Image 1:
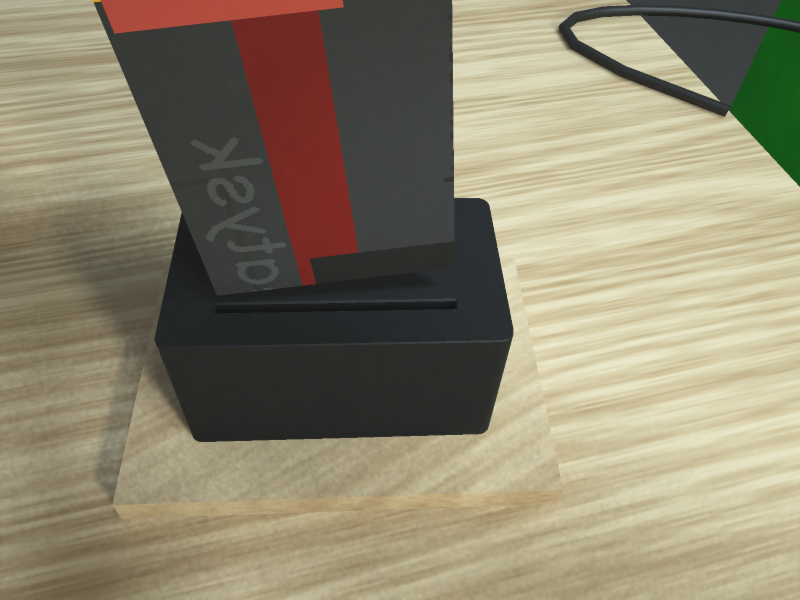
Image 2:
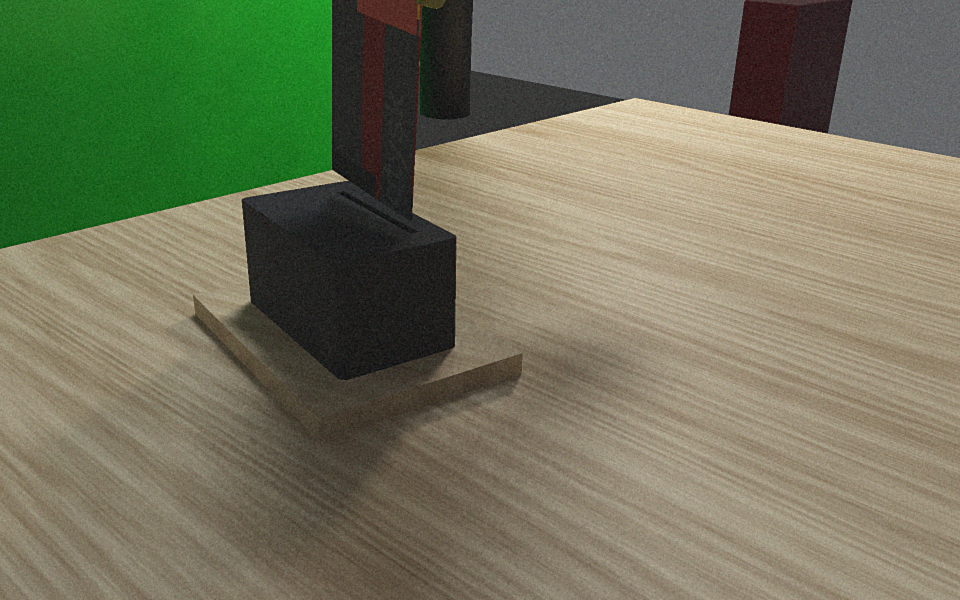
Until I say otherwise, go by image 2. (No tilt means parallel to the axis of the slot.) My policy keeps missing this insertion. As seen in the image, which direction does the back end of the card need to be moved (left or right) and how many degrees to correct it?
Left, 3 degrees
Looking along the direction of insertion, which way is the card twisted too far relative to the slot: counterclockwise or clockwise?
counterclockwise
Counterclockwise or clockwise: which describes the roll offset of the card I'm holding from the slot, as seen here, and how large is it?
Counterclockwise, 3°.
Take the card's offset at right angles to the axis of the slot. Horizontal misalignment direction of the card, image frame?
left
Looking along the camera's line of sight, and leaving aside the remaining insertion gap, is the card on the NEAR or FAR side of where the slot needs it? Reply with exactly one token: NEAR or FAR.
NEAR
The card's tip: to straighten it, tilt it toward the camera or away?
Toward, by 5°.
